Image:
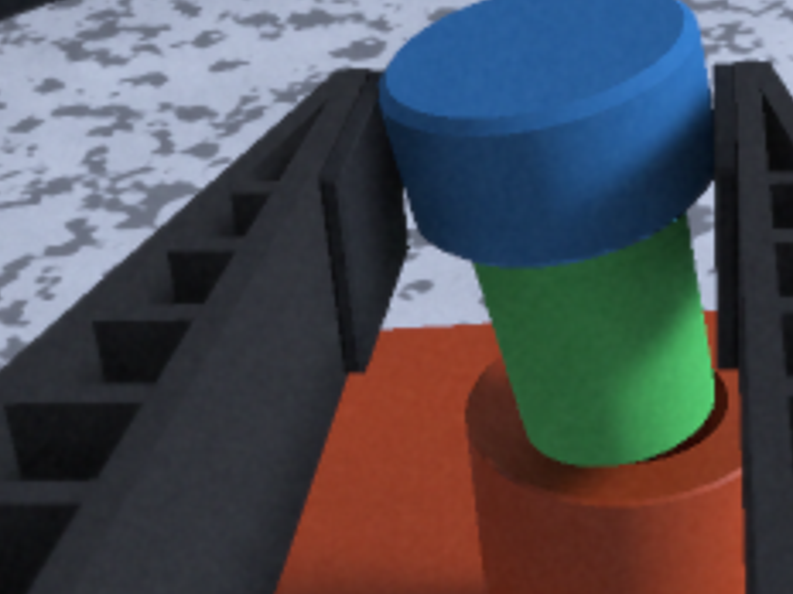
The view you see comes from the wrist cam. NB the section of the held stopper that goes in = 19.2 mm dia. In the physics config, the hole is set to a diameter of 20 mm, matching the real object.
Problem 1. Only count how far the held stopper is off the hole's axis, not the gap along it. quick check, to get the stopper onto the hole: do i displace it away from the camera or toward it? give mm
away from the camera, 5.1 mm

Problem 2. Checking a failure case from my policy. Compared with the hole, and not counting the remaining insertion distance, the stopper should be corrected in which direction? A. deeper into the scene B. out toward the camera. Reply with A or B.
A

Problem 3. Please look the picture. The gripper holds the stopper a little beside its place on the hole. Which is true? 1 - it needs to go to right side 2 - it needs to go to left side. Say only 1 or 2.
1

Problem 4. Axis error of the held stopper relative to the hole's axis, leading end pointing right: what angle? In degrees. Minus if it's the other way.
8.4

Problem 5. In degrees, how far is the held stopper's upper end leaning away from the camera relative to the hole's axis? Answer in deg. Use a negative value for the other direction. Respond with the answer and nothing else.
0.8
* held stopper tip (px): [619, 405]
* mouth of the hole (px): [625, 400]
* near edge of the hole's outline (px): [628, 464]
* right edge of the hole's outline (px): [727, 395]
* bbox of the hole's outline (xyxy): [524, 342, 728, 464]
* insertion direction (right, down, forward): [0.04, 0.81, 0.59]
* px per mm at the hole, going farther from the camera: 6.1
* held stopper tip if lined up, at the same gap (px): [624, 373]
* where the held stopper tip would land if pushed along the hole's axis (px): [620, 432]
